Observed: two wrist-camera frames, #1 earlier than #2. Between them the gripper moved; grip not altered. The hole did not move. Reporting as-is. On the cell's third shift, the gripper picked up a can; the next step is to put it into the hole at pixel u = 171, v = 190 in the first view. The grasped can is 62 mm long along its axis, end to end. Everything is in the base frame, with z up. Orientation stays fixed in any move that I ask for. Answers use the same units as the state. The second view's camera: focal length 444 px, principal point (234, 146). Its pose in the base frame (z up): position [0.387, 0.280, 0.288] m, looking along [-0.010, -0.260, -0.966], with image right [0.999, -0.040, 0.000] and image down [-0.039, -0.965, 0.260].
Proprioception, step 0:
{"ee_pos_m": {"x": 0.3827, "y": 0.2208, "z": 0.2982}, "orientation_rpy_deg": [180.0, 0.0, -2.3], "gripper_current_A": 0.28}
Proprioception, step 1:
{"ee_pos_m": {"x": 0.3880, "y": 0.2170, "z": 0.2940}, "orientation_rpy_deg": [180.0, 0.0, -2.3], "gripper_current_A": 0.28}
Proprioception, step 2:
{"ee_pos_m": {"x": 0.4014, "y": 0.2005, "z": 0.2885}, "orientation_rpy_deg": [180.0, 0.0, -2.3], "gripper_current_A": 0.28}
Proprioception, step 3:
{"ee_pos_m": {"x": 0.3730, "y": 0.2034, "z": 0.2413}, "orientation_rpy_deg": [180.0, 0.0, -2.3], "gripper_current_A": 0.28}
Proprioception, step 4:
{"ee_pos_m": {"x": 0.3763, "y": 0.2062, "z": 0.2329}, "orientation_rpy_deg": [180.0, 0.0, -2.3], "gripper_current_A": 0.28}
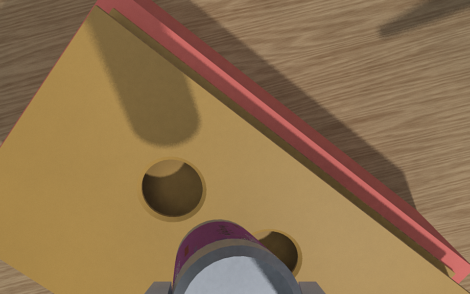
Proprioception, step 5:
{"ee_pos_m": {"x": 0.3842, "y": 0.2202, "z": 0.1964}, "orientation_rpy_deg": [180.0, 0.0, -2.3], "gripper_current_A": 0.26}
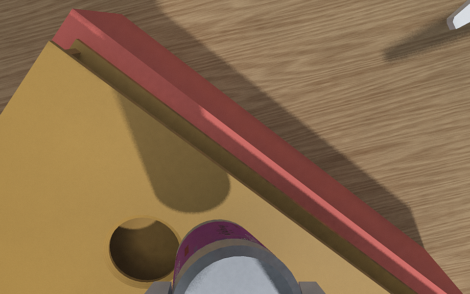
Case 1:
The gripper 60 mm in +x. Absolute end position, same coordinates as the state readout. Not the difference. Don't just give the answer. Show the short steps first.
Now at {"x": 0.3842, "y": 0.2202, "z": 0.1964}
Move by {"x": 0.0600, "y": 0.0000, "z": 0.0000}
x: 0.3842 + 0.0600 = 0.4442
y: 0.2202 + 0.0000 = 0.2202
z: 0.1964 + 0.0000 = 0.1964
=> {"x": 0.4442, "y": 0.2202, "z": 0.1964}
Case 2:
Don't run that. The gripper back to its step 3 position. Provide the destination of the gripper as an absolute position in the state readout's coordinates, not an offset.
{"x": 0.3730, "y": 0.2034, "z": 0.2413}
